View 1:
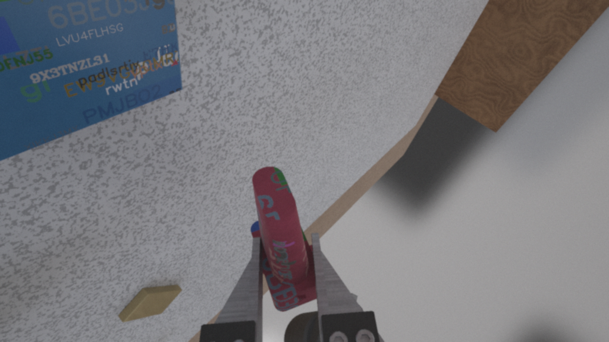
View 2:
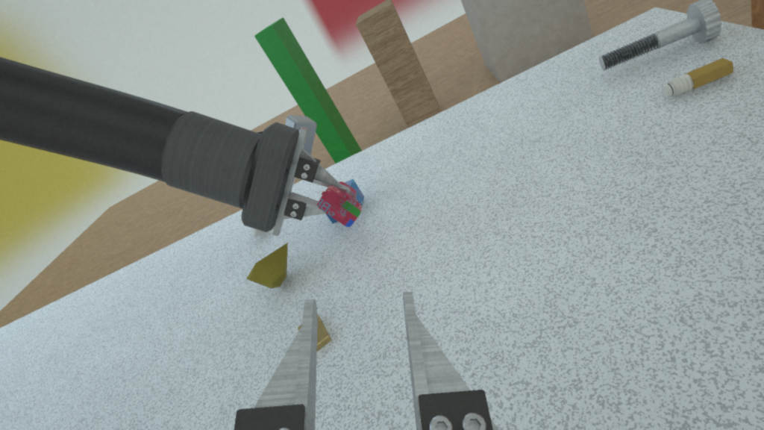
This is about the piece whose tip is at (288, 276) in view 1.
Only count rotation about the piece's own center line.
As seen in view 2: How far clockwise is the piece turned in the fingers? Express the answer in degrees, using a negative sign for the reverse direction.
17

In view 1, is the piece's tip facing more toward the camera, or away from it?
Away

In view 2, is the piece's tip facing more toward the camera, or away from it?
Toward
